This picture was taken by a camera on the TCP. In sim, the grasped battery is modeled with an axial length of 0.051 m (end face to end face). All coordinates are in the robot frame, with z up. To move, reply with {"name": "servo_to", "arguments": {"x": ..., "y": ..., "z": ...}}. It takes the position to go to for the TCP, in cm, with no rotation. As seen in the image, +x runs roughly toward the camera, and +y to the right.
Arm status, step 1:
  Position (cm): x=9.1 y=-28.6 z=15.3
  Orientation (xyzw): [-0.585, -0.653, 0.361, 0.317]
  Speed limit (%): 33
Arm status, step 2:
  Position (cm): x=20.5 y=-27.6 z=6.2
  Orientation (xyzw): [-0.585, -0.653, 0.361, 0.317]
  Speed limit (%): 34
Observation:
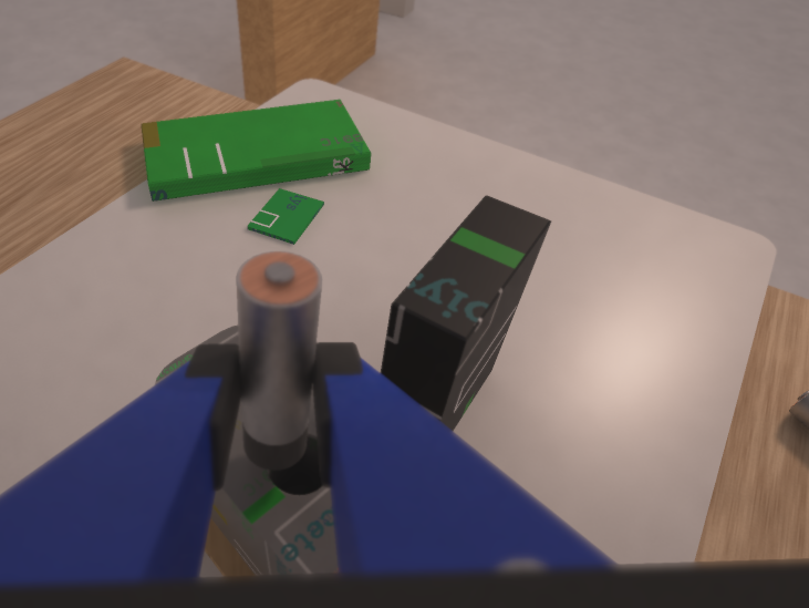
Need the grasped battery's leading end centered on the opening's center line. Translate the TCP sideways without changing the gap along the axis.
{"name": "servo_to", "arguments": {"x": 20.6, "y": -27.0, "z": 6.2}}
